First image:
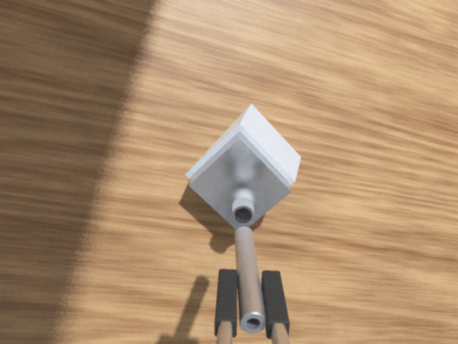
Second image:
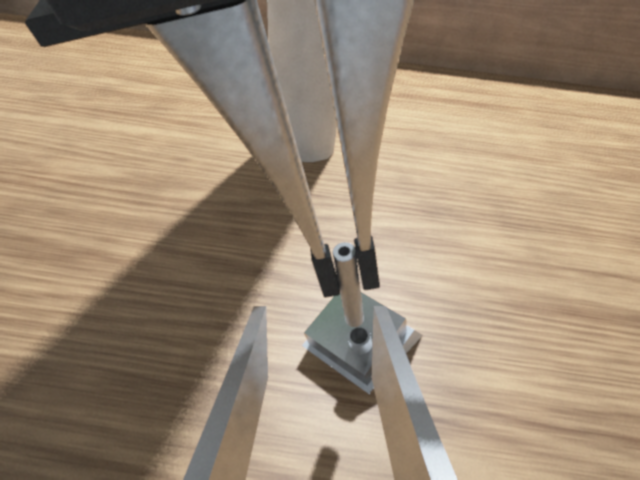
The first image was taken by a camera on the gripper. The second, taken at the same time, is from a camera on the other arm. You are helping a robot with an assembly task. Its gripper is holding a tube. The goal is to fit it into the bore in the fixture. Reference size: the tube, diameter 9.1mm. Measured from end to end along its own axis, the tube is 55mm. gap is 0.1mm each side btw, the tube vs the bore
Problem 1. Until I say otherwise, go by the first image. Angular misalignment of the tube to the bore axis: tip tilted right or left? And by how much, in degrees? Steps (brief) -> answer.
Tip at [243, 234]
50 mm back along its center line: [251, 311]
If it were straight, that would be at [245, 311]
The difference has a component of 6.0 px right
At about 2.88 px/mm, that's 6.0 / 2.88 = 2.1 mm
Its back end leans asin(2.1 / 50) = 2° that way, so its tip points left
So: Left, 2°
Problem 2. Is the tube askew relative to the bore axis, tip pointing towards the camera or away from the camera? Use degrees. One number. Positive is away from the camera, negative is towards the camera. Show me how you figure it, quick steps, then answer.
Tip at [243, 234]
50 mm back along its center line: [251, 311]
If it were straight, that would be at [245, 311]
The difference has a component of 0.6 px away from the camera
At about 2.27 px/mm, that's 0.6 / 2.27 = 0.3 mm
Its back end leans asin(0.3 / 50) = 0° that way
So: 0
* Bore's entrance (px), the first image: [243, 215]
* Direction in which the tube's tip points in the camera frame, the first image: [-0.02, -0.37, 0.93]
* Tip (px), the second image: [354, 318]
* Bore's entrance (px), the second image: [358, 335]
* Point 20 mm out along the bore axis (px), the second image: [354, 317]
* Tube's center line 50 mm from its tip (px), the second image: [345, 259]
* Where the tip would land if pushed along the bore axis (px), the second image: [358, 335]
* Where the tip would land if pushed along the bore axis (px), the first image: [243, 215]
